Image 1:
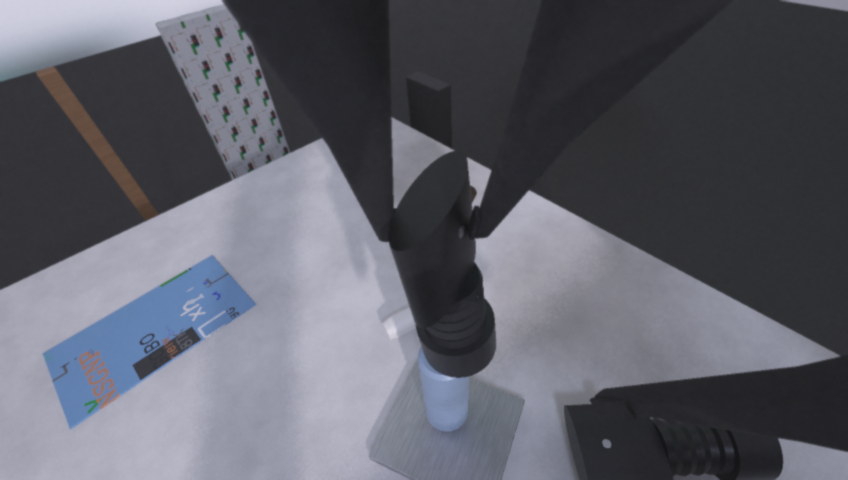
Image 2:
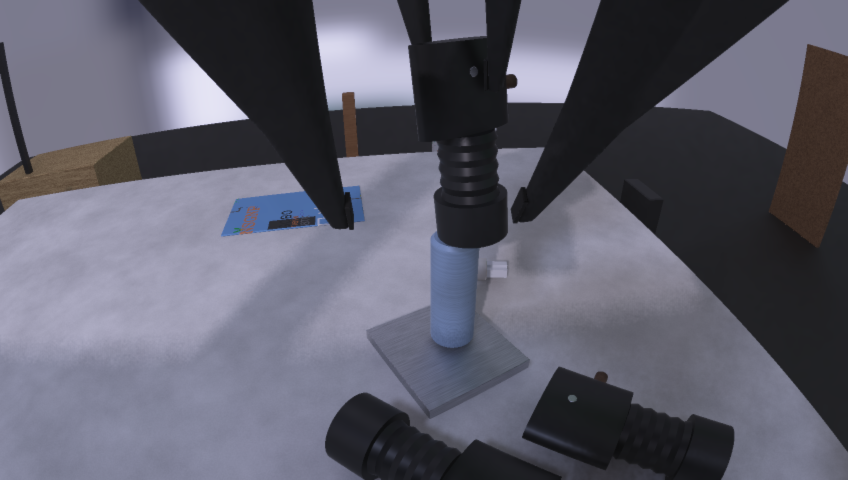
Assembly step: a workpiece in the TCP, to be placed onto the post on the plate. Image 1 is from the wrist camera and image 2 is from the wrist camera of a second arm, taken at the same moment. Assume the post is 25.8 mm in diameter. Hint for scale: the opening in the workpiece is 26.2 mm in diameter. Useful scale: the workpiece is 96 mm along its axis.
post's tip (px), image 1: (443, 354)
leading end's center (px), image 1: (459, 343)
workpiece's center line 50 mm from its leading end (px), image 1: (447, 281)
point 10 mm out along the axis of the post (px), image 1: (442, 343)
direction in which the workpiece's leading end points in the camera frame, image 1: [0.16, 0.66, 0.73]
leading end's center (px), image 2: (472, 231)
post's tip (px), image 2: (455, 236)
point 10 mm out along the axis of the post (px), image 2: (455, 218)
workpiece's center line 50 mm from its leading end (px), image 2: (466, 136)
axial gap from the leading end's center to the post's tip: 3.5 mm
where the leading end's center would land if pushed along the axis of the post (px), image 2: (472, 237)
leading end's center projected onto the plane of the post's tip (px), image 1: (459, 347)
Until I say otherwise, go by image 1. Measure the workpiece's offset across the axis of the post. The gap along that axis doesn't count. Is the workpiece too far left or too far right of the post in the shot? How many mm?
Right, 8.0 mm
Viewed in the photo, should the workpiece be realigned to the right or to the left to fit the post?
Left
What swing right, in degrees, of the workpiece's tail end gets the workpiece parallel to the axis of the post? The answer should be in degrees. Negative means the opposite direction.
5
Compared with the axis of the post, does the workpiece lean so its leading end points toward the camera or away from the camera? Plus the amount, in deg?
away, 1°
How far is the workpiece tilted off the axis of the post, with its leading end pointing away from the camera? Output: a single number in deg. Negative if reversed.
1
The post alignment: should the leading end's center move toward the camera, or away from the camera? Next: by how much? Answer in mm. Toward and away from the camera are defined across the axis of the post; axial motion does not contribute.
toward, 4.0 mm
